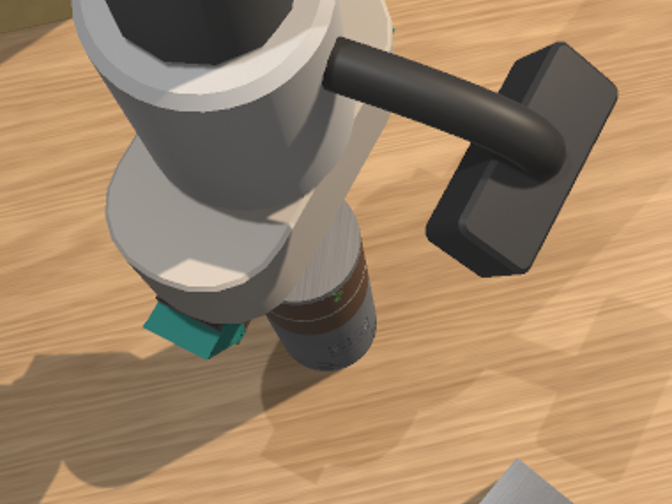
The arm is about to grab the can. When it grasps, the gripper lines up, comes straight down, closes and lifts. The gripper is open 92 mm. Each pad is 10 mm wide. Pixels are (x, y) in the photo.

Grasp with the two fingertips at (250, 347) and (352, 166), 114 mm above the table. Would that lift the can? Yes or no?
Yes
